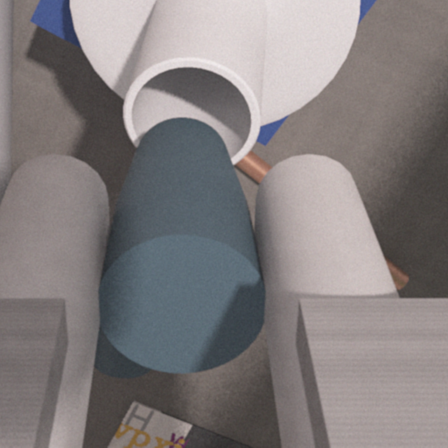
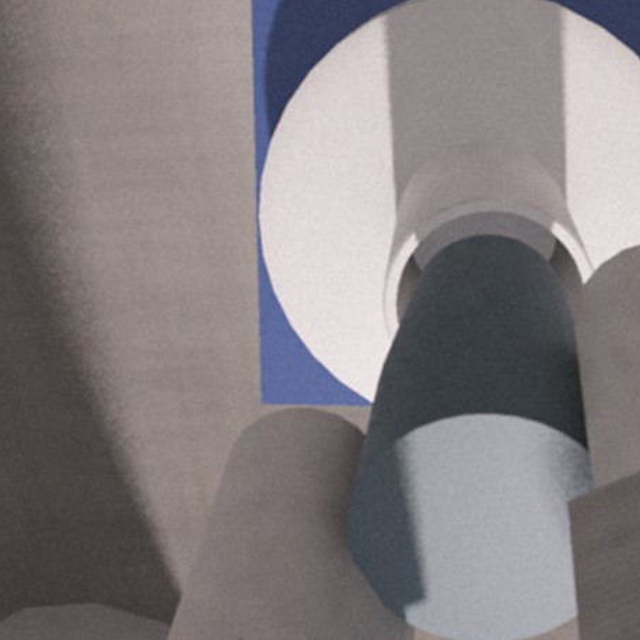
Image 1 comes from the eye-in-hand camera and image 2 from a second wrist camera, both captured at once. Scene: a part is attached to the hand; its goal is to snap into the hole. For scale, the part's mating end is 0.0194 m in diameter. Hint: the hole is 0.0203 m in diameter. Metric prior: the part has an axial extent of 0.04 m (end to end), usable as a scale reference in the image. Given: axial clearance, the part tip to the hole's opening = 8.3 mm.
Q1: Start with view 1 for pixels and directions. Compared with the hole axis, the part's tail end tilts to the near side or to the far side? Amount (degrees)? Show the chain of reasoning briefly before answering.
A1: Tip at [181, 159]
30 mm back along its center line: [181, 262]
If it were straight, that would be at [157, 287]
The difference has a component of 26.8 px to the near side
At about 5.54 px/mm, that's 26.8 / 5.54 = 4.8 mm
Its tail end leans asin(4.8 / 30) = 9° that way, so its tip points to the far side
Final answer: near side, 9°
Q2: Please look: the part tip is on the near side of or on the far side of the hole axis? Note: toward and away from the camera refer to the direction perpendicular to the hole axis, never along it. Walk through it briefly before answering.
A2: View 1: tip at [181, 159], hole at [191, 120]
View 2: tip at [488, 303], hole at [490, 304]
Let g be the gap along the axis, d the offset away from view 1's camera, and s the offset to the right in view 1
s ≈ -0.3 mm
In view 1 it looks 6.5 mm out along the axis: 0.54 g + 0.84 d = 6.5
In view 2 it looks -0.1 mm out along the axis: 0.26 g - 0.94 d + 0.2 s = -0.1
Solving: g = 8.4 mm, d = 2.4 mm
Final answer: far side
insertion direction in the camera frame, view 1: [0.11, -0.59, 0.80]
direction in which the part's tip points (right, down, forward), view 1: [0.00, -0.47, 0.88]
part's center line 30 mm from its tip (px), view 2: [486, 464]
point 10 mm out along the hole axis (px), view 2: [493, 331]
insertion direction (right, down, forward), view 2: [-0.03, -0.31, 0.95]
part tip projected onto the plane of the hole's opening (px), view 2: [486, 283]
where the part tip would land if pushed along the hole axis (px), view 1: [187, 131]
